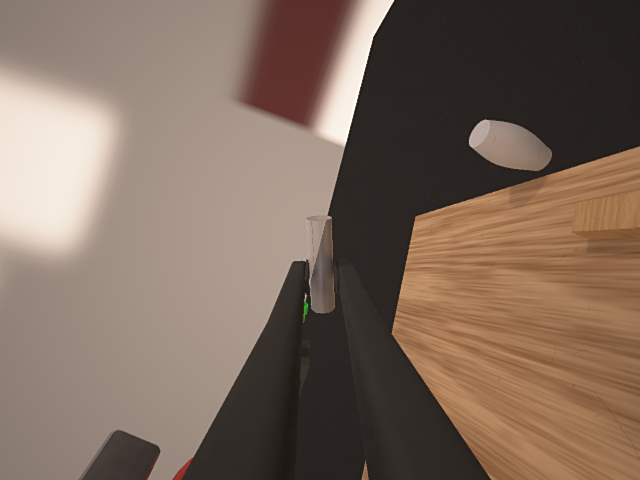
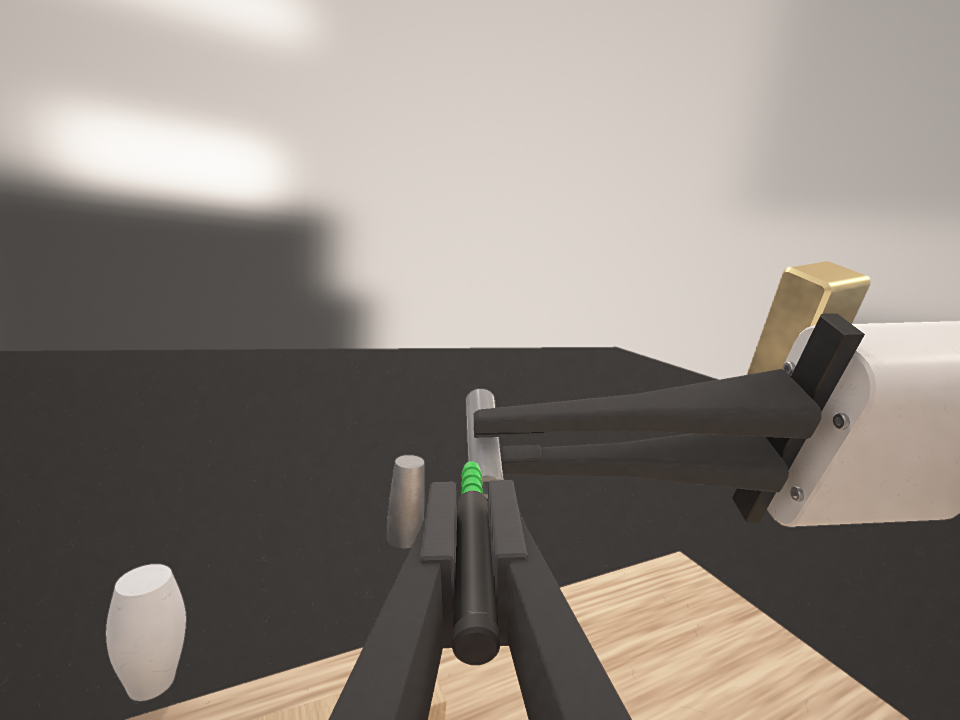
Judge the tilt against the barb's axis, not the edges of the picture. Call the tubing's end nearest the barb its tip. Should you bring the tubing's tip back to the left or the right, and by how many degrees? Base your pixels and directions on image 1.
The left, 20.0°
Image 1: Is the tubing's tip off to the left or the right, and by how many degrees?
The right, 20.0°
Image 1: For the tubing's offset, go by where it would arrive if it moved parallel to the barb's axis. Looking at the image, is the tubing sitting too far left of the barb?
No
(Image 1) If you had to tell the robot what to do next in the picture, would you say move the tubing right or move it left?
I'd say move it left.
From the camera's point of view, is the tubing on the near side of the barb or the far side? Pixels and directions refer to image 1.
The near side.
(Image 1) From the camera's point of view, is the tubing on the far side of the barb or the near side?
The near side
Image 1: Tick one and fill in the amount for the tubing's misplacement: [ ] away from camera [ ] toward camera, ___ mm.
Toward camera, 3.2 mm
